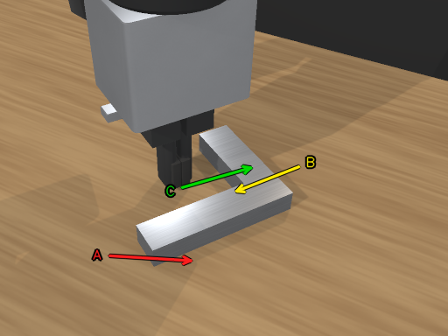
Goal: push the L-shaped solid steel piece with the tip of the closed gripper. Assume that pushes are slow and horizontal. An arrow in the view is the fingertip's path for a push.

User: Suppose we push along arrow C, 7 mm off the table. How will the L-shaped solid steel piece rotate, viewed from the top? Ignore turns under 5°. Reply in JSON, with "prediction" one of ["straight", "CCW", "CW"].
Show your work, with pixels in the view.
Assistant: The push goes from (182, 187) to (250, 167).
In the view, it goes mostly right.
The center of mass is at (223, 194).
The push's line passes above the center of mass.
Pushing right, above the center of mass, turns it clockwise.
Answer: {"prediction": "CW"}
